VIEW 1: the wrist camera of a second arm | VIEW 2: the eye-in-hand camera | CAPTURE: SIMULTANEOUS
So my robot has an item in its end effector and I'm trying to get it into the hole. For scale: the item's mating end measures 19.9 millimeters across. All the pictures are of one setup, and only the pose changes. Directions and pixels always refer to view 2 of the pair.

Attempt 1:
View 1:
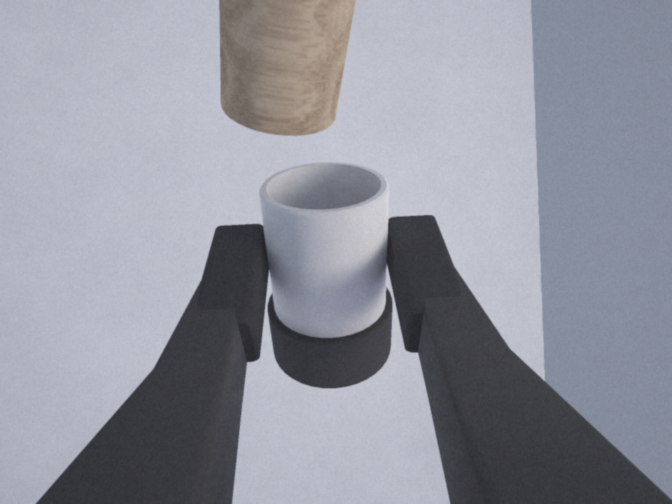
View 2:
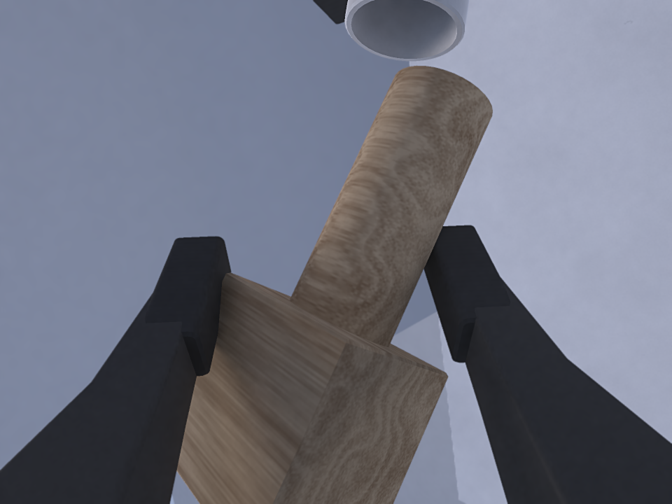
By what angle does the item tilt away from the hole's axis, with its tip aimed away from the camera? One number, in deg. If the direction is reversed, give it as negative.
3
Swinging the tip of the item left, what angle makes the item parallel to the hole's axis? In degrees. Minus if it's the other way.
15
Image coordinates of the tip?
(441, 99)
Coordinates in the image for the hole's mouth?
(403, 31)
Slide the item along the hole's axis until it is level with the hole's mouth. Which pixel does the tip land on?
(450, 38)
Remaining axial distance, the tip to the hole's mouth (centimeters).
1.22 cm

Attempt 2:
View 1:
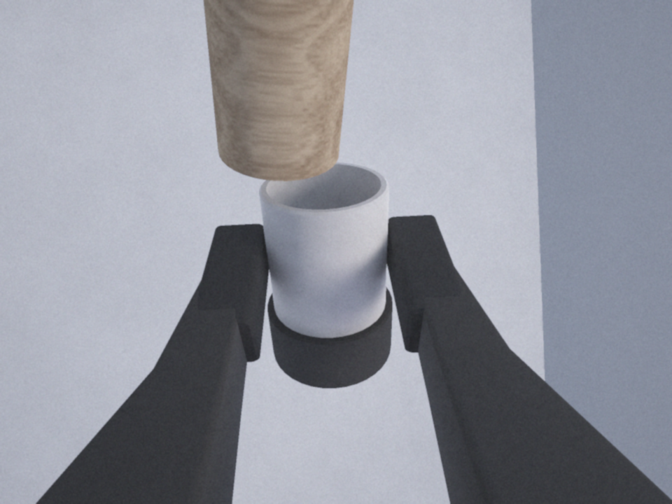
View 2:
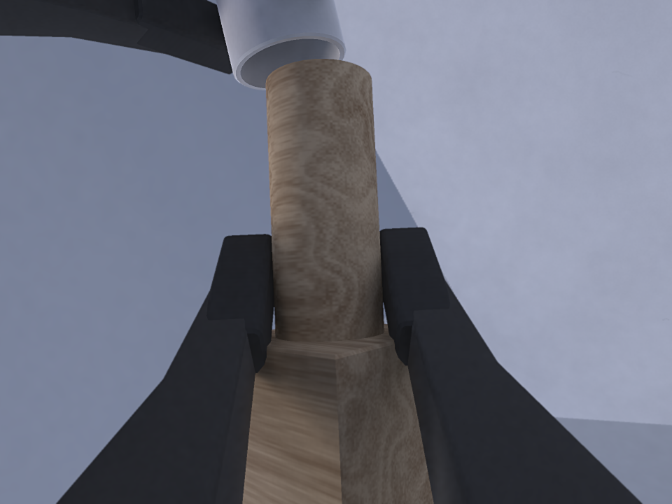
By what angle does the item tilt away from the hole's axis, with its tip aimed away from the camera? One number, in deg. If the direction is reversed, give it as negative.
3
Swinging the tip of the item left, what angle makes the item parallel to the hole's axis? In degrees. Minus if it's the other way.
11
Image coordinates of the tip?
(319, 84)
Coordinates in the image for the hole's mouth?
(290, 66)
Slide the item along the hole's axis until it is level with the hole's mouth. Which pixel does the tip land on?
(310, 47)
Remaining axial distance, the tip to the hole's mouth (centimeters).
0.71 cm

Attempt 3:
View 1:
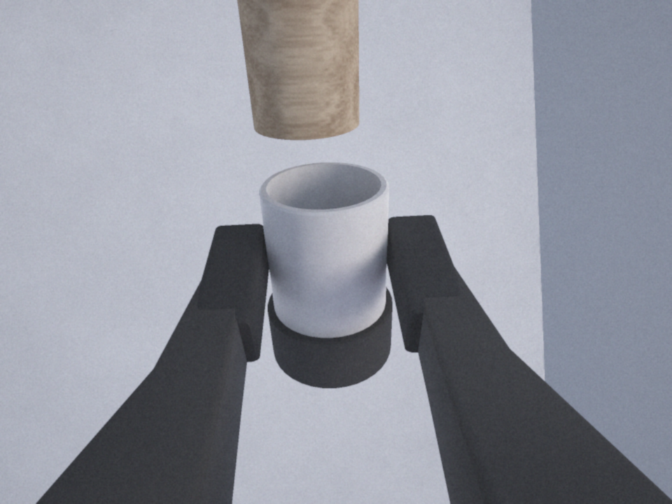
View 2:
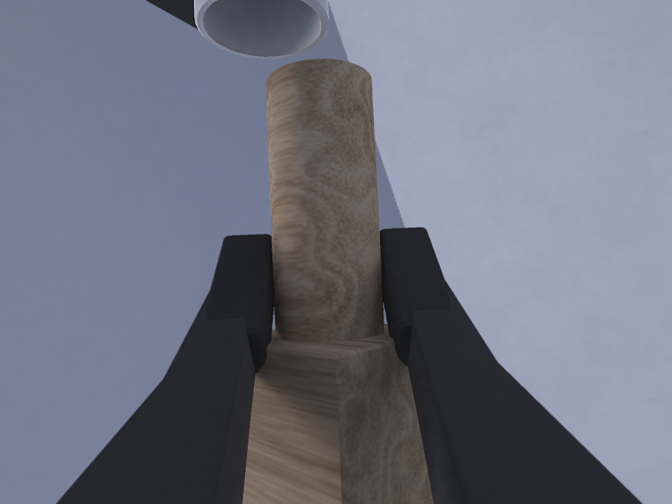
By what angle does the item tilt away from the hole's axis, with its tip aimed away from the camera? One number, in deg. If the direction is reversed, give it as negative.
0
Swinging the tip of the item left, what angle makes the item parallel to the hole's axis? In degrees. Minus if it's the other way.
0
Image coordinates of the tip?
(319, 84)
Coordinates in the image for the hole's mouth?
(263, 27)
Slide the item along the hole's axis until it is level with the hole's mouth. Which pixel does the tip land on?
(317, 43)
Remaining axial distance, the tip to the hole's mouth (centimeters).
0.78 cm

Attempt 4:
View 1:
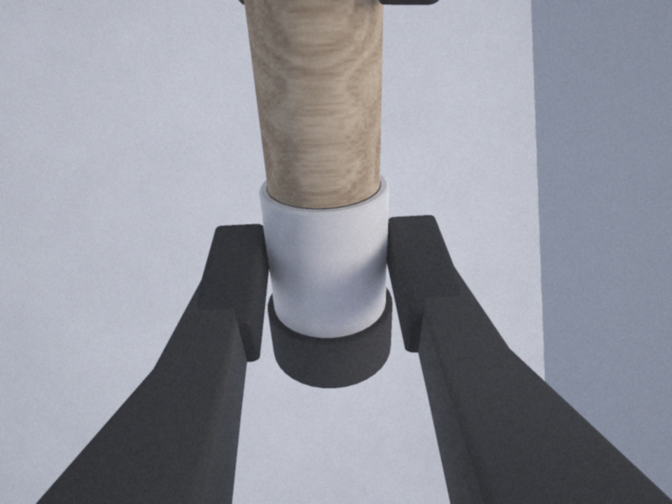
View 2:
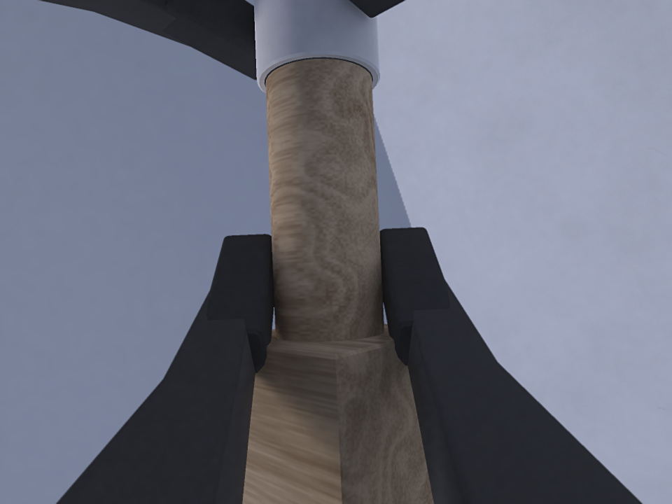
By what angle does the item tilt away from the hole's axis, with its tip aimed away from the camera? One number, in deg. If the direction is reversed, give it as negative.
0
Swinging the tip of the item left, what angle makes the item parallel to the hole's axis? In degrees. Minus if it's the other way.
0
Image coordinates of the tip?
(319, 84)
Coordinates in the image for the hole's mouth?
(319, 83)
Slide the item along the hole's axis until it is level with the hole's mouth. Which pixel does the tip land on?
(319, 83)
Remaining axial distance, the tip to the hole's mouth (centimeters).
0.02 cm

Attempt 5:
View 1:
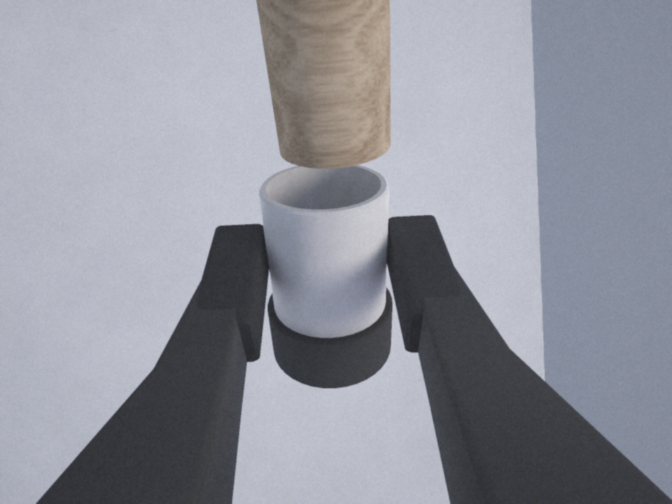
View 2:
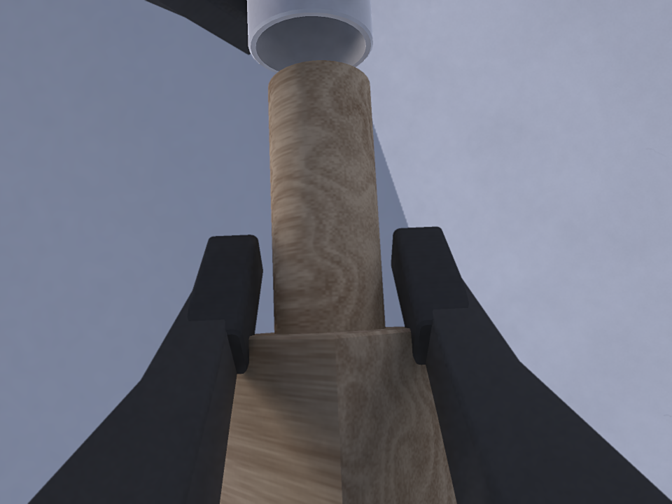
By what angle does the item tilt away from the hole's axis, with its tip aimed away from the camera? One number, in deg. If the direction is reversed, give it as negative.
4
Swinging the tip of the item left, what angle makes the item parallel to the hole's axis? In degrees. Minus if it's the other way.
0
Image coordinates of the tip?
(319, 89)
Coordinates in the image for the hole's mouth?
(311, 50)
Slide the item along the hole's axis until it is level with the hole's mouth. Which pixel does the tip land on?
(318, 62)
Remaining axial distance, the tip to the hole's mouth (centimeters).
0.55 cm

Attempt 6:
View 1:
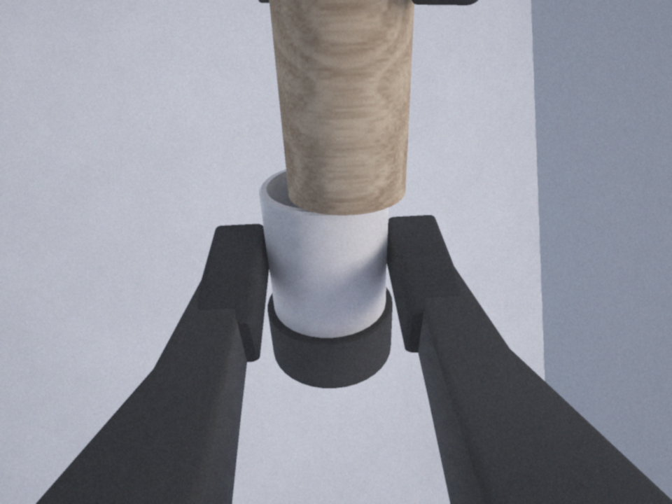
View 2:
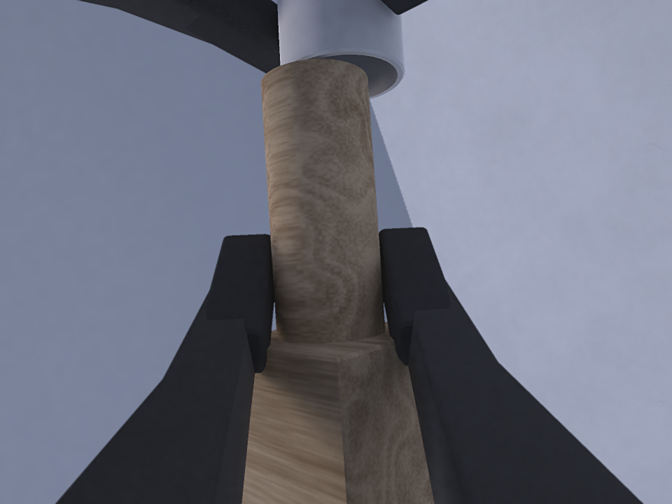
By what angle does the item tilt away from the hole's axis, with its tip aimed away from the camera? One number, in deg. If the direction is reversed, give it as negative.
-1
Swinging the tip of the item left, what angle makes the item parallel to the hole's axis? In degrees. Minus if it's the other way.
-1
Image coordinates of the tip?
(314, 83)
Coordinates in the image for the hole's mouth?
(343, 81)
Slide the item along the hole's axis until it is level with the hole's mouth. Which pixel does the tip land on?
(314, 82)
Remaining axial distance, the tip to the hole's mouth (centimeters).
0.03 cm
